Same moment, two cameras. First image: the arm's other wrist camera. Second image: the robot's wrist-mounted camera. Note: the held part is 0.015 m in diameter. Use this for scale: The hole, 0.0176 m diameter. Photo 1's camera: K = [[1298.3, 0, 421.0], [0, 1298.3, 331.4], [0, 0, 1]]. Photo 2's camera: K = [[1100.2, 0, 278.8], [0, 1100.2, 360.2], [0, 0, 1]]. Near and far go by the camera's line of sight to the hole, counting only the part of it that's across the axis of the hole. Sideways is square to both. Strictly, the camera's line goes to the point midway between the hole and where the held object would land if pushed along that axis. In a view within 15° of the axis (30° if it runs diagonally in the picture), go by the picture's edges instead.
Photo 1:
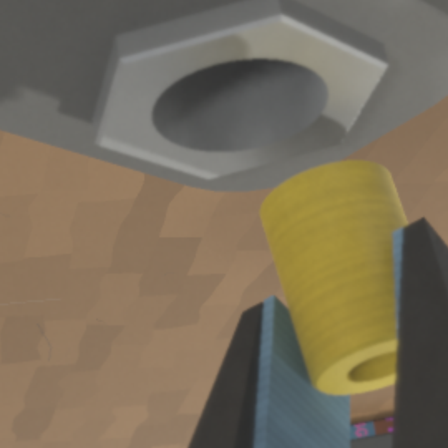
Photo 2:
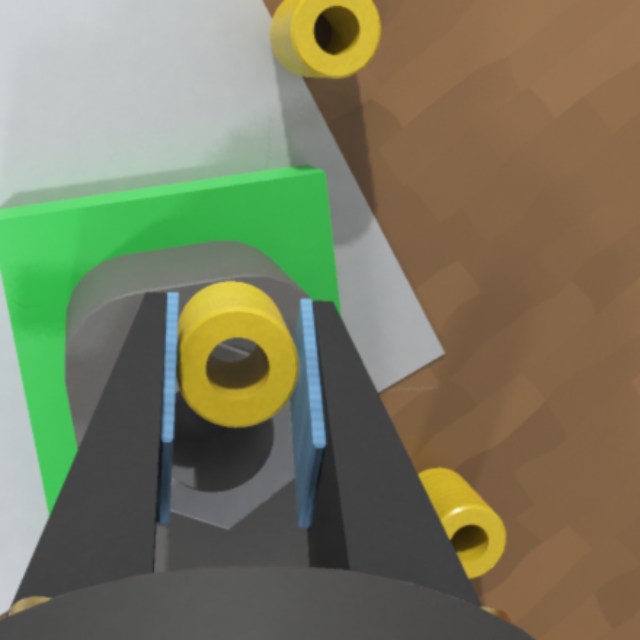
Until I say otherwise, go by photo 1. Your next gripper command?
Tilt the held part's tail end 6° left, pivoting on its leading end. Shift the held part 0.68 cm left and 1.47 cm towards the camera. Then guide it straight in.
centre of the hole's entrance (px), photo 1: x=241, y=107
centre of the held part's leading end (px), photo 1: x=326, y=197
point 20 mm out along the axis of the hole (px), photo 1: x=276, y=291
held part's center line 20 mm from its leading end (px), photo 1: x=380, y=362
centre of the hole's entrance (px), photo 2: x=215, y=435
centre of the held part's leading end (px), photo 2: x=230, y=334
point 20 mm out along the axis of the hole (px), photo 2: x=233, y=485
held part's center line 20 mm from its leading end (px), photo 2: x=237, y=367
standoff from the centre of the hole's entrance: 0.43 cm
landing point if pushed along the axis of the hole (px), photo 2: x=226, y=327
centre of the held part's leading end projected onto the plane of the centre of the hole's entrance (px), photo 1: x=318, y=162
